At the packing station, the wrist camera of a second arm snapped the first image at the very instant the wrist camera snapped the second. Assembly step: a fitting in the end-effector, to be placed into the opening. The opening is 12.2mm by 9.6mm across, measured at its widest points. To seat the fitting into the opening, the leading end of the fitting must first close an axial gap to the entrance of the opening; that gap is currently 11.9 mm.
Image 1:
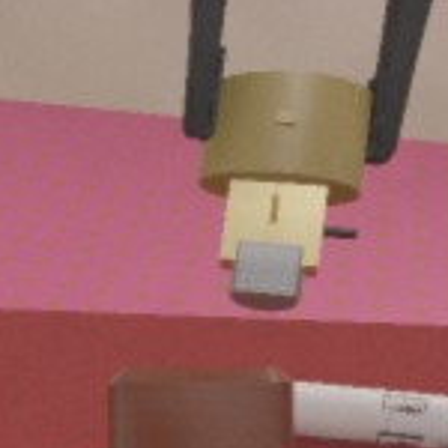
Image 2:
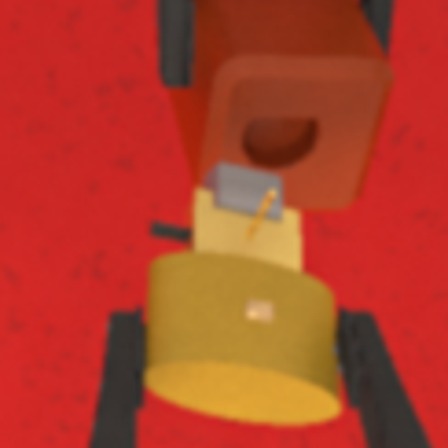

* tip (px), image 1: (263, 299)
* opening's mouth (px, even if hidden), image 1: (211, 372)
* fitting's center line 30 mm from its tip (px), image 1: (285, 132)
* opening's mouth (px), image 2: (280, 138)
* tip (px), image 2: (242, 182)
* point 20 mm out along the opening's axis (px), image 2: (310, 217)
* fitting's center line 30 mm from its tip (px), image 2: (242, 346)
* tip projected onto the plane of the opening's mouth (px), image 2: (228, 137)
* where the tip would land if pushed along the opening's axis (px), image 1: (263, 372)
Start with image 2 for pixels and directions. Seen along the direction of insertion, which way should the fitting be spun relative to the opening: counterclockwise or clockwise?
It should be spun counterclockwise.
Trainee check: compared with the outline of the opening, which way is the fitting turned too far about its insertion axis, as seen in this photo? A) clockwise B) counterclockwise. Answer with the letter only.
A
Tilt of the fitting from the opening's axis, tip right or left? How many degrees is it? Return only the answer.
right, 13°
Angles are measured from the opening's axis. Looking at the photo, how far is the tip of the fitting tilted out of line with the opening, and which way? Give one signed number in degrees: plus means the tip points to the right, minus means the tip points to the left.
13°
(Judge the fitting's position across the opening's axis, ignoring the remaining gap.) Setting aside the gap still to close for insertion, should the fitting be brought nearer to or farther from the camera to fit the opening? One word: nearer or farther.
farther
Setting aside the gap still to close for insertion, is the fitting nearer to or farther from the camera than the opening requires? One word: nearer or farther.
nearer
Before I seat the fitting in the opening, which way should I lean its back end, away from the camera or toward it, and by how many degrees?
Toward the camera, by 6 degrees.
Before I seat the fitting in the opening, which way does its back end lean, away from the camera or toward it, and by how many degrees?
Away from the camera, by 6 degrees.
